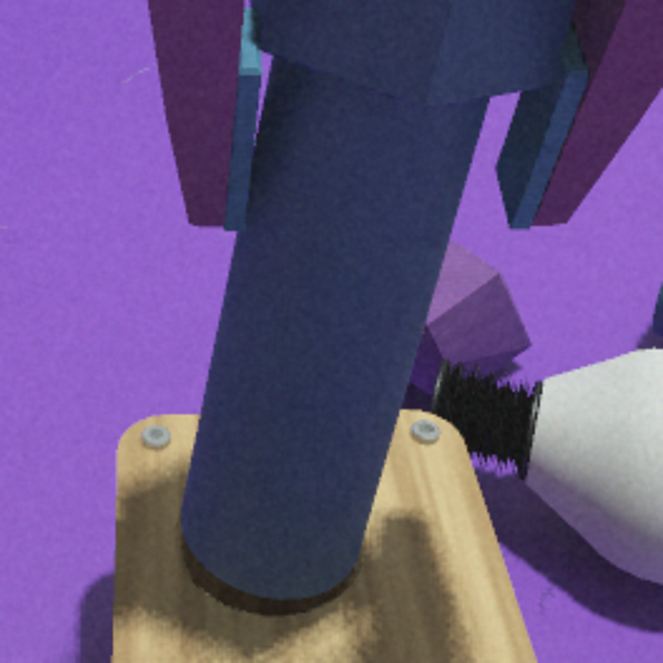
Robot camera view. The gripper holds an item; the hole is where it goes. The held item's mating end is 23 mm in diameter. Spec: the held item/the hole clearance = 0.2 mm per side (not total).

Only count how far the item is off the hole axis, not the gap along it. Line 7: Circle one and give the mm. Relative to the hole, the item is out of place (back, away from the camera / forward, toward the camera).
Forward, toward the camera, 4.0 mm
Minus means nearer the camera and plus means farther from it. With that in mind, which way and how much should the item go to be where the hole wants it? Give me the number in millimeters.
+4.0 mm
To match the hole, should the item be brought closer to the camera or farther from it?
Farther
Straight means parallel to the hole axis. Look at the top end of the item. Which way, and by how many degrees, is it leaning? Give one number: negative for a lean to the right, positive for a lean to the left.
-7°
